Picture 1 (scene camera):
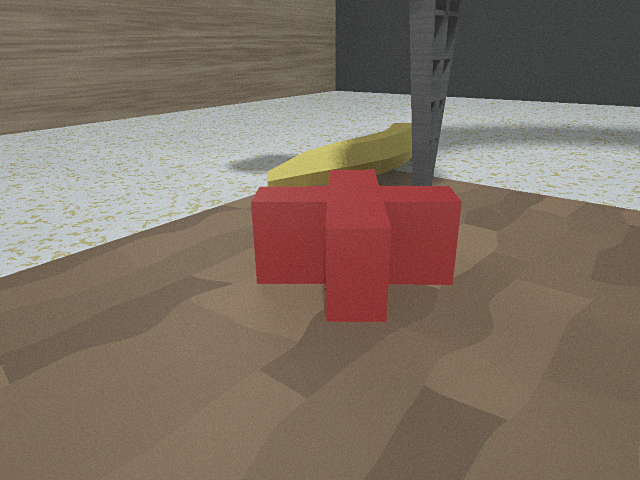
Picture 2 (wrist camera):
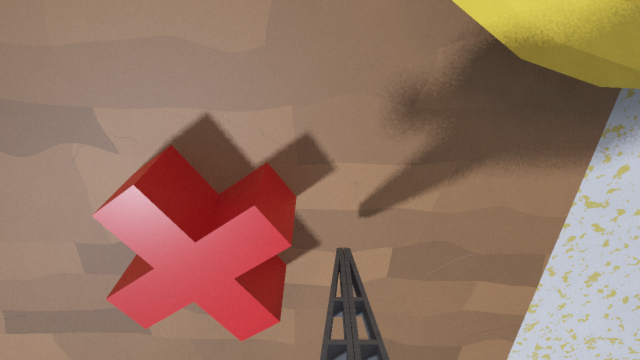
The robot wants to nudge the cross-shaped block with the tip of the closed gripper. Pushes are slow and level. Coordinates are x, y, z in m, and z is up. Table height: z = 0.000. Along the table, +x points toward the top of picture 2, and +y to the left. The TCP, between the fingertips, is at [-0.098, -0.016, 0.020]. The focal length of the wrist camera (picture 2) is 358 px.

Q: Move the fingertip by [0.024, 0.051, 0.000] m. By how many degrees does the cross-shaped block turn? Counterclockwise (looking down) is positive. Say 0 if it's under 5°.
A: 39
